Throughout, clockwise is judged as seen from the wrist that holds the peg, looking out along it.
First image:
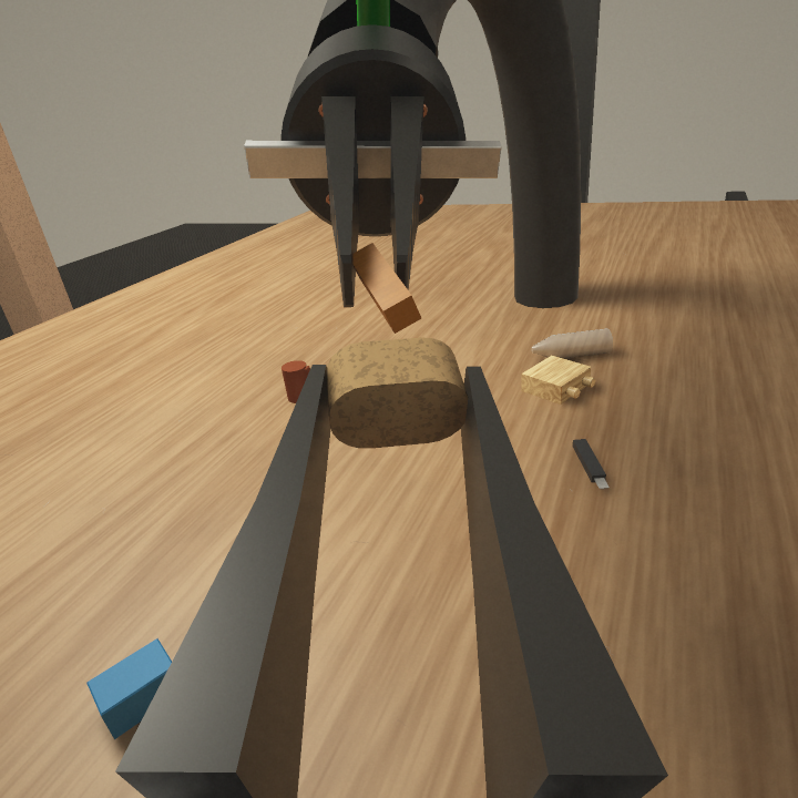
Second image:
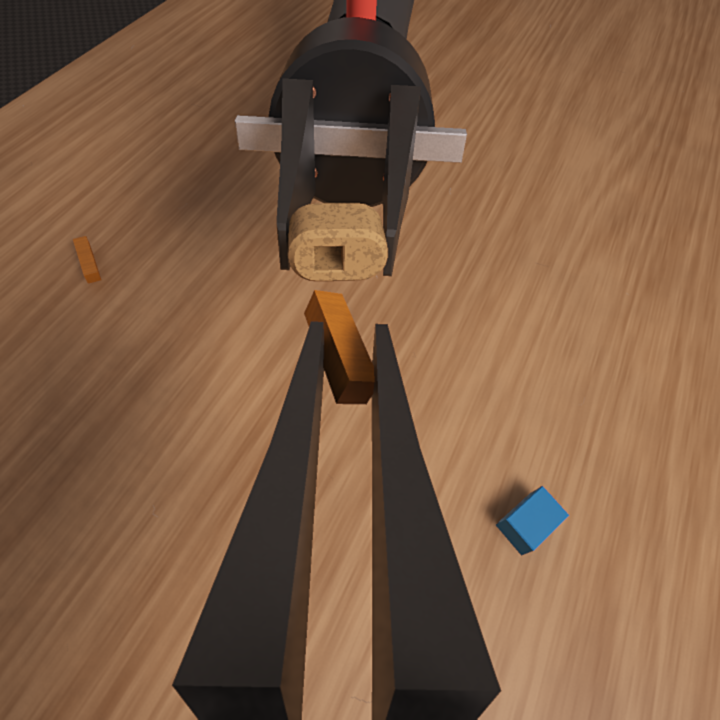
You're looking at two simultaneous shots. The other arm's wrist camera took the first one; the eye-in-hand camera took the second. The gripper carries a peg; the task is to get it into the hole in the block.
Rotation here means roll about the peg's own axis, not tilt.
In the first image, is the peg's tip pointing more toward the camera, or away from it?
Toward
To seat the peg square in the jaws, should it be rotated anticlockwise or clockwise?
Anticlockwise
